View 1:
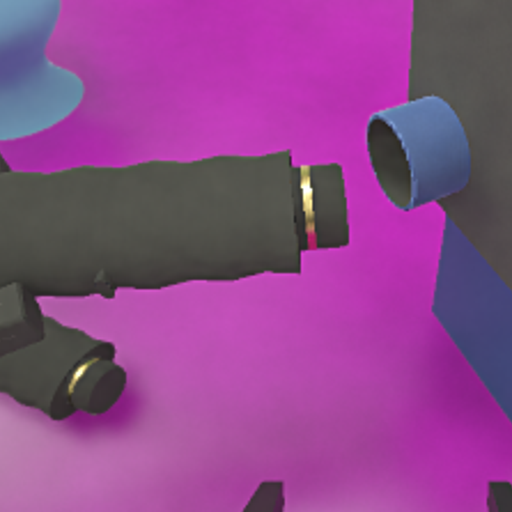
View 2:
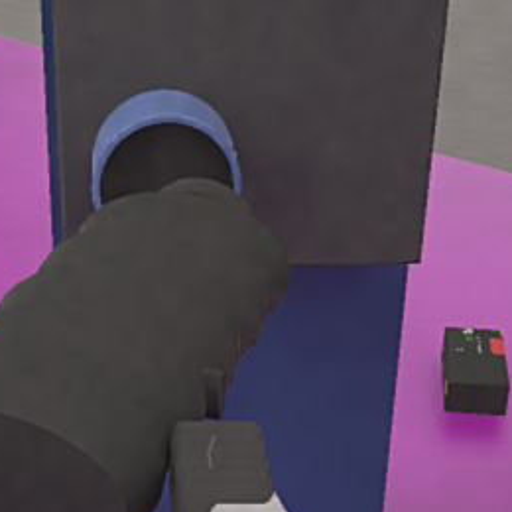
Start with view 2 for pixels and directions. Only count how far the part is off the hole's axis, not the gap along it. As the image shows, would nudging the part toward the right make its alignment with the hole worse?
Yes

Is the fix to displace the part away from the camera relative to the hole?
No

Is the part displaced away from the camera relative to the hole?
Yes

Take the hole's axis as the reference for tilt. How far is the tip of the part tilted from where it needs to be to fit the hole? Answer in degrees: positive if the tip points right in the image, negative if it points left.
+20°

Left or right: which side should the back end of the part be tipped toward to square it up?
Right

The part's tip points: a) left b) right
b
